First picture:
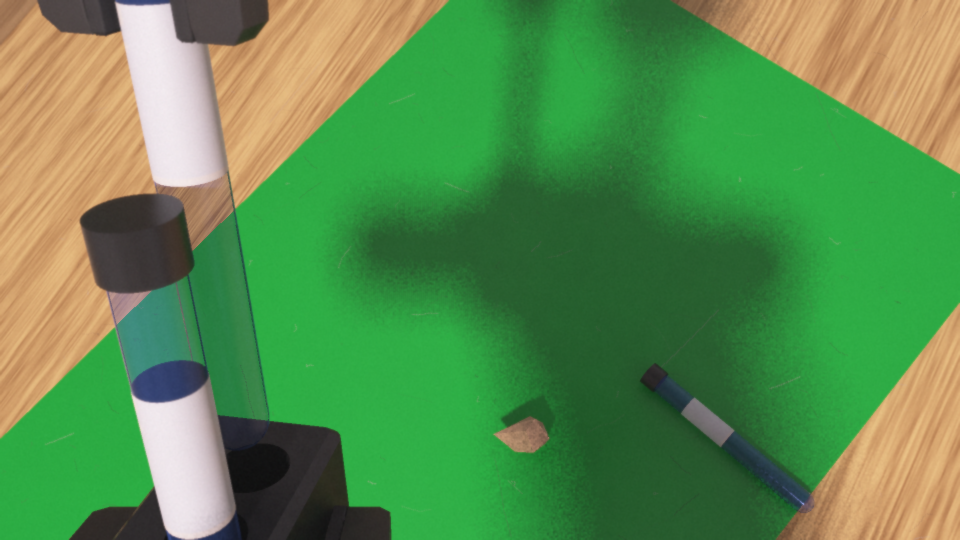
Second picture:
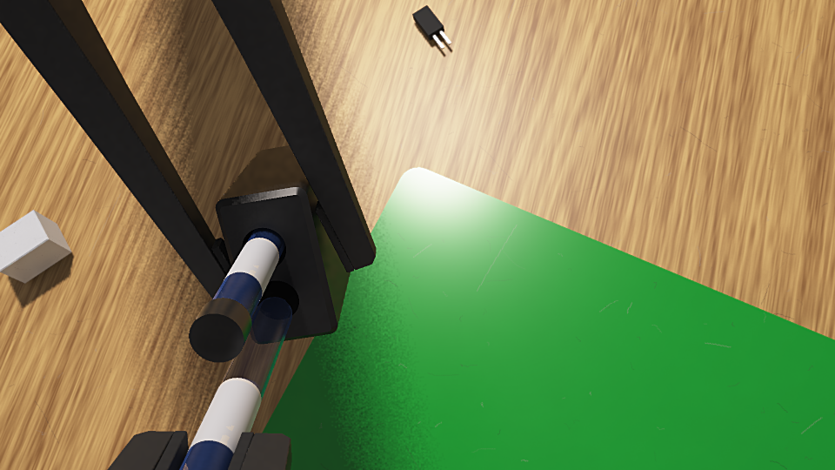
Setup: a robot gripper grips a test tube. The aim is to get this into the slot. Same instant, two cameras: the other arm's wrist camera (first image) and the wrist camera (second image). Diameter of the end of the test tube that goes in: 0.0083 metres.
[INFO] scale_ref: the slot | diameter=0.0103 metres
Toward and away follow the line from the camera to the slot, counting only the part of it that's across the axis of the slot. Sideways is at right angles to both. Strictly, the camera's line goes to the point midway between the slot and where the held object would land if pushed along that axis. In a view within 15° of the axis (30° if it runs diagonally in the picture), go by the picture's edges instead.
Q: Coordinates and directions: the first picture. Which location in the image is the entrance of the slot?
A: (251, 467)
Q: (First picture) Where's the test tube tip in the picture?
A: (242, 442)
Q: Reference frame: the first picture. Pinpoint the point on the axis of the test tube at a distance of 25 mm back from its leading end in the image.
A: (211, 279)
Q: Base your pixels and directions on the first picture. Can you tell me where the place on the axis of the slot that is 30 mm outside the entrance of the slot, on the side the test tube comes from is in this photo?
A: (215, 272)
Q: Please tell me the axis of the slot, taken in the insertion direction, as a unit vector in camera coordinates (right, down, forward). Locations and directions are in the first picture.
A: [0.03, 0.89, 0.46]
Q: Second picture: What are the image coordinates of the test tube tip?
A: (277, 307)
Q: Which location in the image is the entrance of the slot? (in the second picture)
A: (277, 300)
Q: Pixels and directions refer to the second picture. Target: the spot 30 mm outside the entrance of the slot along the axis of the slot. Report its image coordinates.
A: (250, 364)
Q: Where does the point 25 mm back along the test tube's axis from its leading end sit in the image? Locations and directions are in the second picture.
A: (254, 360)
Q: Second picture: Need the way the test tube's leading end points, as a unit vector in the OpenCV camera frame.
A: [0.02, -0.35, 0.94]
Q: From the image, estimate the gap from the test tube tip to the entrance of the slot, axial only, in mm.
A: 4
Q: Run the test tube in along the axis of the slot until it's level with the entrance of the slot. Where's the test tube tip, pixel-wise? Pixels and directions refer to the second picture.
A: (280, 299)
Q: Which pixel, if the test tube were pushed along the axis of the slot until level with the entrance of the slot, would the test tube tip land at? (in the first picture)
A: (246, 467)
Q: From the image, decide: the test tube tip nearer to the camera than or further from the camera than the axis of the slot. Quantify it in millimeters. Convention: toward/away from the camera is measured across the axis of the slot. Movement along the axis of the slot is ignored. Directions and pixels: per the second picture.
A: 0 mm
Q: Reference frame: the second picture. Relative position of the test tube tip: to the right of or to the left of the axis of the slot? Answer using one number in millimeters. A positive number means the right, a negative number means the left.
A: 1
